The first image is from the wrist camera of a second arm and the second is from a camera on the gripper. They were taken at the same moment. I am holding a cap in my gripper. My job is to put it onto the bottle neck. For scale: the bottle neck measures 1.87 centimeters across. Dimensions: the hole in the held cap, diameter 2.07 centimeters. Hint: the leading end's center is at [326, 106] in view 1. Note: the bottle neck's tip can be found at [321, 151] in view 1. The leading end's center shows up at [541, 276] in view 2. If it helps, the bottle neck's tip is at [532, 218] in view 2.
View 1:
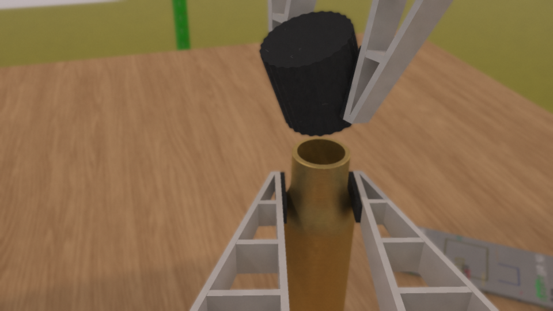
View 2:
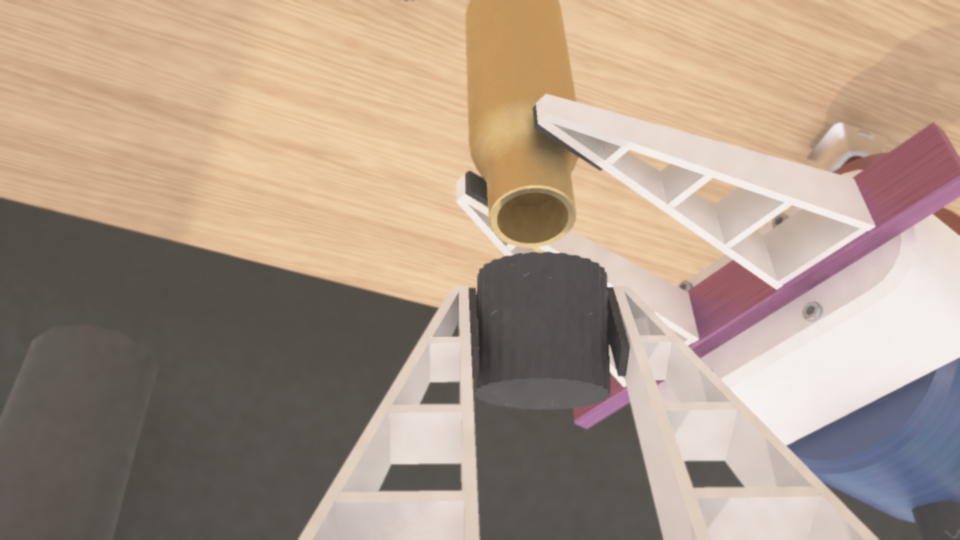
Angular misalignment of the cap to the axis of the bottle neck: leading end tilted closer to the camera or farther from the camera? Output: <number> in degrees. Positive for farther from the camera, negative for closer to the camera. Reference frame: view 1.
13.3
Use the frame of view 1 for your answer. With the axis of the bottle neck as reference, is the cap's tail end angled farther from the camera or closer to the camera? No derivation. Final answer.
Closer
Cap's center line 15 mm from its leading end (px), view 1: [313, 65]
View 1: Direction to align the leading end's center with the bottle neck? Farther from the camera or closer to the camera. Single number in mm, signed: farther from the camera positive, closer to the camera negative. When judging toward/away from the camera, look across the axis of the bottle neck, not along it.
1
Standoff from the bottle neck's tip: 16 mm
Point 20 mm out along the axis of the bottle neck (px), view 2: [539, 289]
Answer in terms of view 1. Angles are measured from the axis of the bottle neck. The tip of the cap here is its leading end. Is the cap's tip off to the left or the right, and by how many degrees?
The right, 16.2°
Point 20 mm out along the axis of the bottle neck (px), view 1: [325, 94]
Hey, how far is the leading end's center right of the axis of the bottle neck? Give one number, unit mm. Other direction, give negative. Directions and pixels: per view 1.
1
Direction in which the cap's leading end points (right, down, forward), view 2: [0.02, -0.93, 0.36]
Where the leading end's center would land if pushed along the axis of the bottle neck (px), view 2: [536, 218]
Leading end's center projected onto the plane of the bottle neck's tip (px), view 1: [322, 152]
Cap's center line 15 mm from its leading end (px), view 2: [542, 348]
